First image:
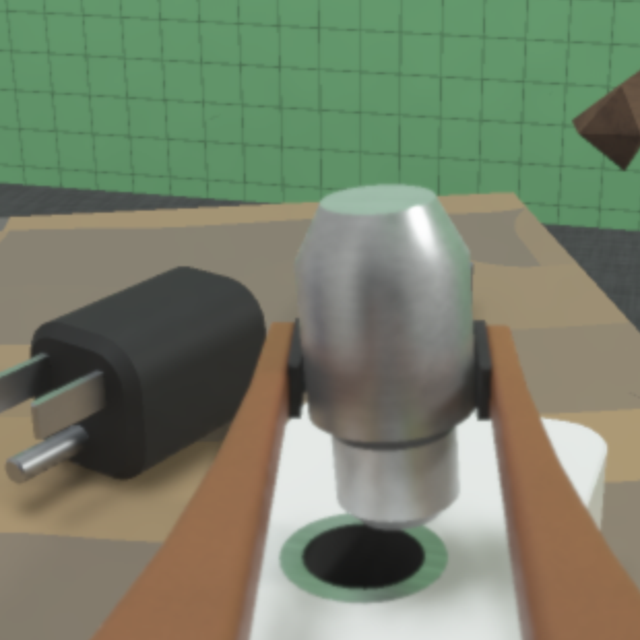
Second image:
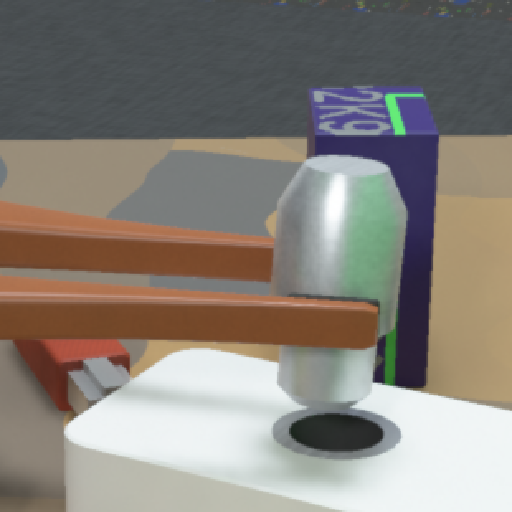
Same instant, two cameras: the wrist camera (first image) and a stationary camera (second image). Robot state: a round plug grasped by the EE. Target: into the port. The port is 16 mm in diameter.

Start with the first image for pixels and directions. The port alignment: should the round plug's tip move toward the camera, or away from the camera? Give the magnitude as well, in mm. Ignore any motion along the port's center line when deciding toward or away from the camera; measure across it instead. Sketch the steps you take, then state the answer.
The first image: lower end at (399, 509), port at (363, 555)
The second image: lower end at (322, 398), port at (336, 432)
Let g be the gap along the axis, d the offset away from the first image's camera, and s the offset to the right in the first image
s ≈ 4.6 mm
In the first image it looks 5.7 mm out along the axis: 0.84 g + 0.53 d - 0.01 s = 5.7
In the second image it looks -2.4 mm across the axis (right is positive): 0.99 d - 0.11 s = -2.4
Solving: g = 8.0 mm, d = -1.9 mm
Final answer: away, 1.9 mm
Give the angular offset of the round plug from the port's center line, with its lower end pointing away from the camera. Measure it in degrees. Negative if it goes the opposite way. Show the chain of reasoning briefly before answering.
If it were straight, the round plug would be seen about 60° from end-on
It's seen about 63° from end-on
Its back end leans 63 - 60 = 3° away from the camera, so its lower end points toward the camera
Final answer: -3
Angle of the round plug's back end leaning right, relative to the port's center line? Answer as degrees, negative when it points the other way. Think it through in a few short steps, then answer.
Lower end at (399, 509)
30 mm back along its center line: (383, 282)
If it were straight, that would be at (402, 286)
The difference has a component of 18.4 px left
At about 8.51 px/mm, that's 18.4 / 8.51 = 2.2 mm
Its back end leans asin(2.2 / 30) = 4° that way, so its lower end points right
Final answer: -4
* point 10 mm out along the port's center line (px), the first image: (363, 487)
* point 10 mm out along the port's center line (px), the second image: (338, 378)
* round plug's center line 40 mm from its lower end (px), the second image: (346, 166)
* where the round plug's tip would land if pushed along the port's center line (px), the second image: (321, 442)
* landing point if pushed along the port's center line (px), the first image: (399, 563)
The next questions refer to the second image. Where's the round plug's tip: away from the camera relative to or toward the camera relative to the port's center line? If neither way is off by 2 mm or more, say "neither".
toward
